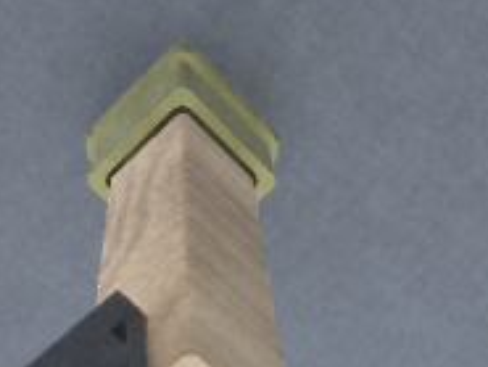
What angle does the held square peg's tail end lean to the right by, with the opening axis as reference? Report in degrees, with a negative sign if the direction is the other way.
1
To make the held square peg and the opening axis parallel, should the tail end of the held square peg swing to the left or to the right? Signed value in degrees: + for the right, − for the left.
-1
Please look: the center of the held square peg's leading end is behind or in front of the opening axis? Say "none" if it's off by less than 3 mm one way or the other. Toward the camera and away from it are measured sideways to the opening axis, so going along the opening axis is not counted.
none
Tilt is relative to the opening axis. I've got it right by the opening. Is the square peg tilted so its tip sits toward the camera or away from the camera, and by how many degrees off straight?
Tip toward the camera, 3°
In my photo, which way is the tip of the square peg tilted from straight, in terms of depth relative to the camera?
Toward the camera
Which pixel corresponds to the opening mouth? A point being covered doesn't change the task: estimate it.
(181, 181)
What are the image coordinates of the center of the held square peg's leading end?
(182, 182)
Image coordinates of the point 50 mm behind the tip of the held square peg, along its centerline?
(184, 305)
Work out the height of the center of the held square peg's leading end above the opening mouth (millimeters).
0.8 mm
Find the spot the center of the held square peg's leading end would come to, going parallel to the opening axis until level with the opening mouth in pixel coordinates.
(182, 181)
